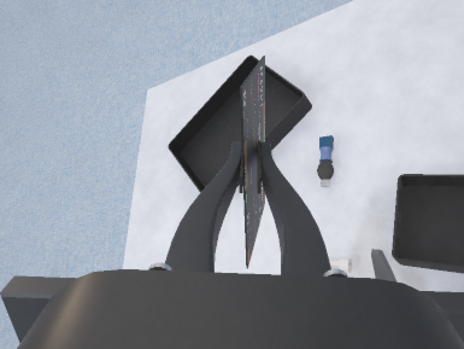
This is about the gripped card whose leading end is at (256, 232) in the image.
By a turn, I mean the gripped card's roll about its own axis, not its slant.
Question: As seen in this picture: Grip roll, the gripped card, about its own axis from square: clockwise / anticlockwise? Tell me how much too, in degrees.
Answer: 10° clockwise

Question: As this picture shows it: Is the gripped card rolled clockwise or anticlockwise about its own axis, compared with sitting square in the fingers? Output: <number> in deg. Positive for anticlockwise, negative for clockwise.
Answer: -10

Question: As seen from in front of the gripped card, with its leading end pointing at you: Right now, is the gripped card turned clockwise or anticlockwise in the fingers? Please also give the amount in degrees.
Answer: 10° anticlockwise
